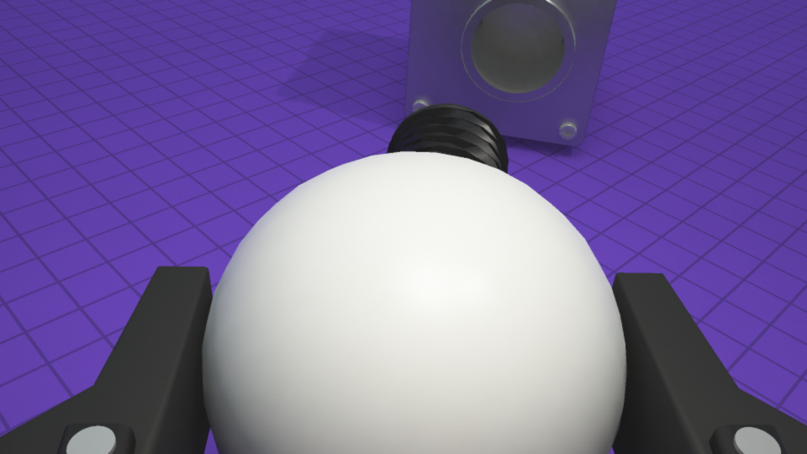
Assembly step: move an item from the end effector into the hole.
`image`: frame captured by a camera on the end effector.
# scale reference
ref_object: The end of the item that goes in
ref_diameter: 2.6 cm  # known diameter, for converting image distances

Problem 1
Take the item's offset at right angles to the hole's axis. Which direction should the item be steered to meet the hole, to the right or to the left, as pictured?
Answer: It should be steered to the right.

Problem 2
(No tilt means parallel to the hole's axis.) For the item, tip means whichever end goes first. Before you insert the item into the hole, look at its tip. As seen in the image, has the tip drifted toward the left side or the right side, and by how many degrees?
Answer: The left side, 5 degrees

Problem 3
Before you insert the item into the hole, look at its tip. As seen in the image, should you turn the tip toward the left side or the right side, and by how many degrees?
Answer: The right side, 5 degrees

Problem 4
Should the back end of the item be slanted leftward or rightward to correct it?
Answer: It should be slanted leftward.
